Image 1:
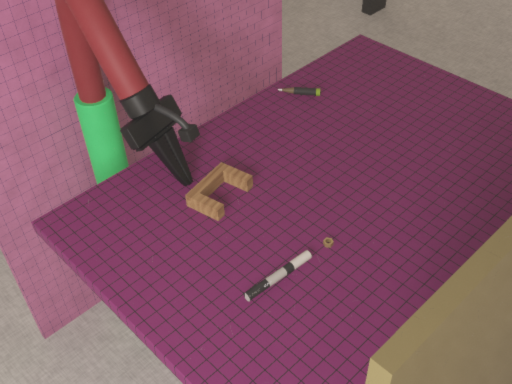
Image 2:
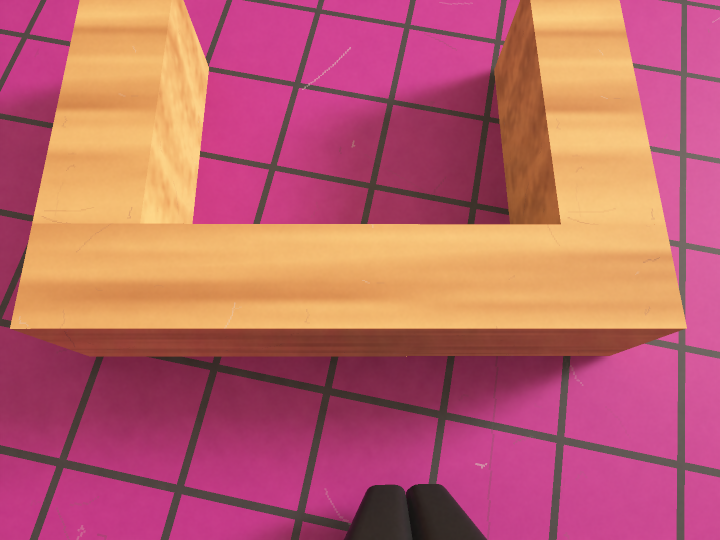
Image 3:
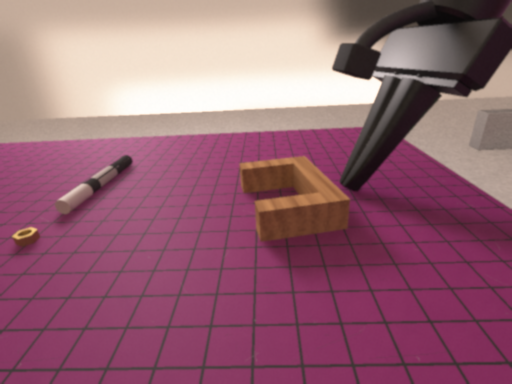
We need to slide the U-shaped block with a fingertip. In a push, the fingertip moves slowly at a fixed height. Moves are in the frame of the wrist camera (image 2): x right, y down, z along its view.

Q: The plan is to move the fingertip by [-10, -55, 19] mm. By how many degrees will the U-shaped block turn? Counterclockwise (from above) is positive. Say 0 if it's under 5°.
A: 0

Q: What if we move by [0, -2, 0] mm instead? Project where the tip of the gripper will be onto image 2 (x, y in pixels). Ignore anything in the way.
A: [405, 512]
